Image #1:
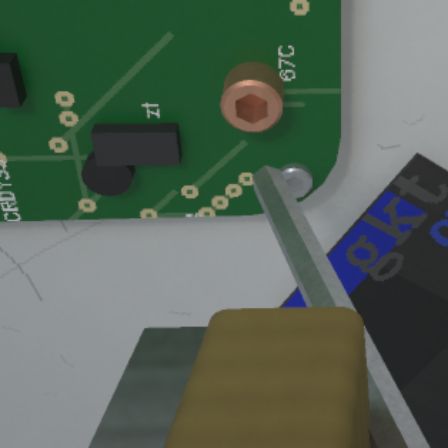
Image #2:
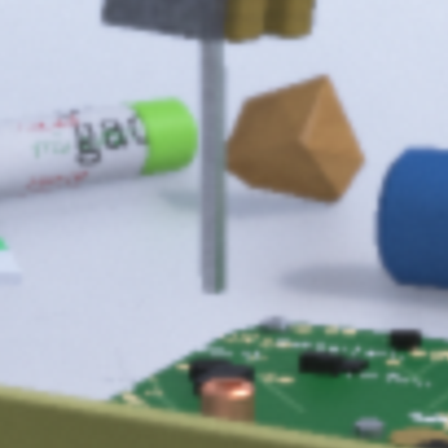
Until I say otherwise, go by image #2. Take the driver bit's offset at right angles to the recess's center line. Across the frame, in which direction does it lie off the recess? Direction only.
left

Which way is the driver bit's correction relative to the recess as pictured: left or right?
Right

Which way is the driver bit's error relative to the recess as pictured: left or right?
Left

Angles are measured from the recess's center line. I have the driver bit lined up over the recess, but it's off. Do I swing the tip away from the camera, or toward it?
Toward the camera.

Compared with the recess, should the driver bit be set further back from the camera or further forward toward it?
Further back

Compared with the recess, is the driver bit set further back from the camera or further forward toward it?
Further forward
